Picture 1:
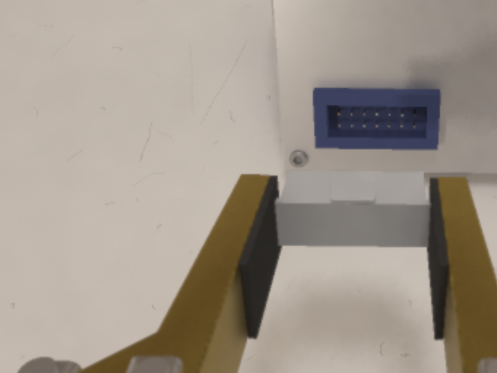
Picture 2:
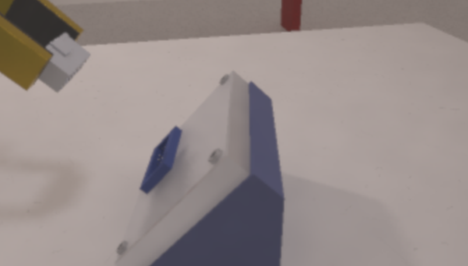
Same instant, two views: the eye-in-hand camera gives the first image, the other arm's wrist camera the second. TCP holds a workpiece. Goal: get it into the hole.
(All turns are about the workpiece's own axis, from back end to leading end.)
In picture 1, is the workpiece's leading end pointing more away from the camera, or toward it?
Away
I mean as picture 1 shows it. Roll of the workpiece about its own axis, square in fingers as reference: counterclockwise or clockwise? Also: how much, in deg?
0 degrees
